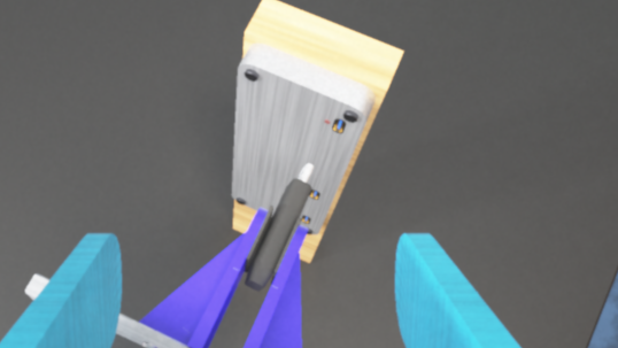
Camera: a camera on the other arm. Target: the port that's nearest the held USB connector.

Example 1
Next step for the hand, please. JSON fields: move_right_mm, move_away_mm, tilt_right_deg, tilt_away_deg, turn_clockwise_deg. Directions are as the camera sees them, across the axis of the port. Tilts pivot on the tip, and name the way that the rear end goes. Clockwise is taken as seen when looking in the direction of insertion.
{"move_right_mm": 3.6, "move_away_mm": 9.7, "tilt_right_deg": 0, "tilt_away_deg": 0, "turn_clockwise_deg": -11}
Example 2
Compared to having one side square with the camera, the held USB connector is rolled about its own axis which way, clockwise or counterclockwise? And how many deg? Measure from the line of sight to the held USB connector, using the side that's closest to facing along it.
clockwise, 7.6°
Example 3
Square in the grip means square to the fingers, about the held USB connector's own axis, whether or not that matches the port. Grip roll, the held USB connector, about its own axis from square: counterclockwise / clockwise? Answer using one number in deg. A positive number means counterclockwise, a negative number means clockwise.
-10.9
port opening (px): [339, 126]
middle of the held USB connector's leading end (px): [307, 168]
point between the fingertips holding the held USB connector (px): [283, 220]
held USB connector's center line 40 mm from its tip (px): [256, 280]
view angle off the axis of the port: 61.7°
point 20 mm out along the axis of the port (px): [317, 174]
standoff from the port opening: 24 mm
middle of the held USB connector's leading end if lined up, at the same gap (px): [313, 183]
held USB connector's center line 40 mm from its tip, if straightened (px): [256, 280]
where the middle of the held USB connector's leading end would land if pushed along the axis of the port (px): [335, 109]
